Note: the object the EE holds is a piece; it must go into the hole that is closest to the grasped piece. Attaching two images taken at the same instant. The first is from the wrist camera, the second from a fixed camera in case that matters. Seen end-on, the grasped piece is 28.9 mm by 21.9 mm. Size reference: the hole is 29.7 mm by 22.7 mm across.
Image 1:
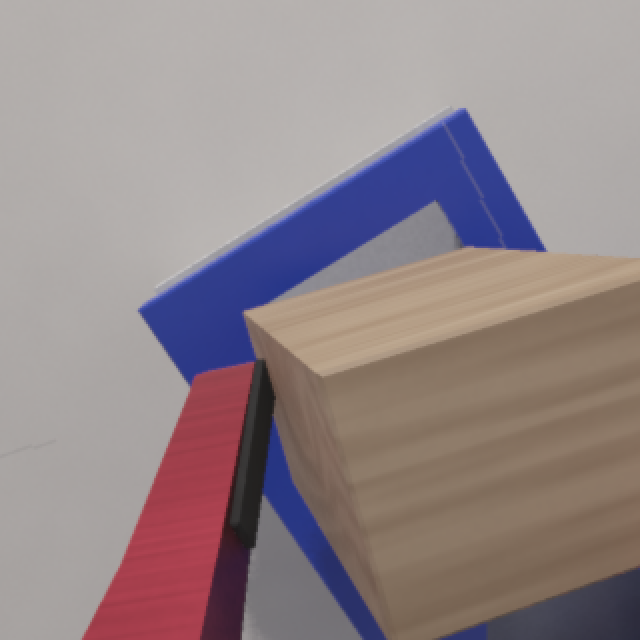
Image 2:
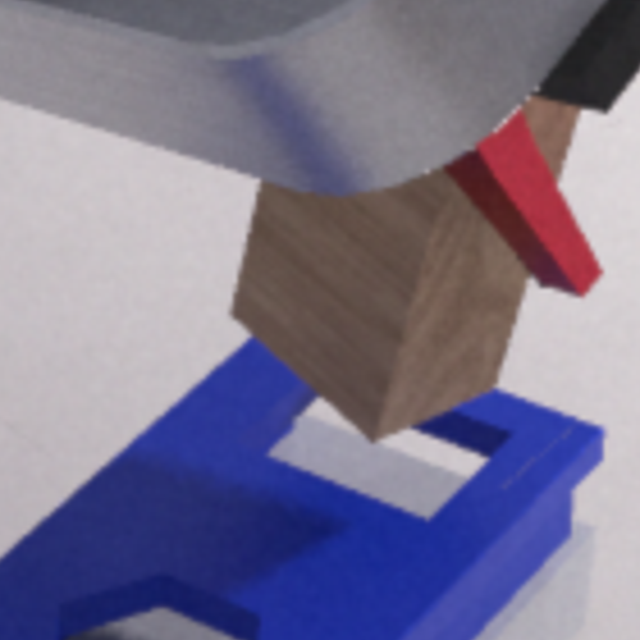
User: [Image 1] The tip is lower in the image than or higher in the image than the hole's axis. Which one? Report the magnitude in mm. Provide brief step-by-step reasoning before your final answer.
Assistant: Tip at (380, 363), hole at (386, 329)
Gap along the axis ≈ 13.6 mm
Pushed straight in, it lands at (374, 341)
Its miss has a component of 12.1 px down in the image
Scale that way ≈ 7.21 px/mm
Offset = 12.1 / 7.21 = 1.7 mm
=> 1.7 mm lower
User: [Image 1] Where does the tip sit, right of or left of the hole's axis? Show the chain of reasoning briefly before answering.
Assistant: Tip at (380, 363), hole at (386, 329)
Gap along the axis ≈ 13.6 mm
Pushed straight in, it lands at (374, 341)
Its miss has a component of 11.5 px left
Scale that way ≈ 7.35 px/mm
Offset = 11.5 / 7.35 = 1.6 mm
=> left
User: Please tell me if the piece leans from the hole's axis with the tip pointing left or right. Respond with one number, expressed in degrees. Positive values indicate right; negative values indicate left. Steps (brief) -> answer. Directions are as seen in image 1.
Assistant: Tip at (380, 363)
50 mm back along its center line: (505, 435)
If it were straight, that would be at (412, 499)
The difference has a component of 94.4 px right
At about 12.2 px/mm, that's 94.4 / 12.2 = 7.7 mm
Its back end leans asin(7.7 / 50) = 9° that way, so its tip points left
=> -9
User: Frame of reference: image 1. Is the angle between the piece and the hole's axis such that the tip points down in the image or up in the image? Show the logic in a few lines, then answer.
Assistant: Tip at (380, 363)
50 mm back along its center line: (505, 435)
If it were straight, that would be at (412, 499)
The difference has a component of 58.2 px up in the image
At about 11.7 px/mm, that's 58.2 / 11.7 = 5.0 mm
Its back end leans asin(5.0 / 50) = 6° that way, so its tip points down in the image
=> down
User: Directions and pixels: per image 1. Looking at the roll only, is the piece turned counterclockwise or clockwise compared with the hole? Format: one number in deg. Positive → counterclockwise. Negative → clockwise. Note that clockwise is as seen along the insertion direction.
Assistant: -17
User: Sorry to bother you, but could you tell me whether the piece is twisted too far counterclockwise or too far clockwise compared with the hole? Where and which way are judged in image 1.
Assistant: Clockwise
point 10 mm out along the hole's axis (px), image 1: (390, 344)
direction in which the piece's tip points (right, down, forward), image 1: [-0.24, -0.13, 0.96]
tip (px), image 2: (360, 353)
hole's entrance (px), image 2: (373, 437)
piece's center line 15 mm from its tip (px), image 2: (383, 268)
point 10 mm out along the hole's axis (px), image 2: (376, 378)
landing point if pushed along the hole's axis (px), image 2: (357, 434)
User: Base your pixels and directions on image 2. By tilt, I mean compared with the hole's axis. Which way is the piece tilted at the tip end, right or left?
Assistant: Left
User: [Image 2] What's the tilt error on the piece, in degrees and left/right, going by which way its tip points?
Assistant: 9° left
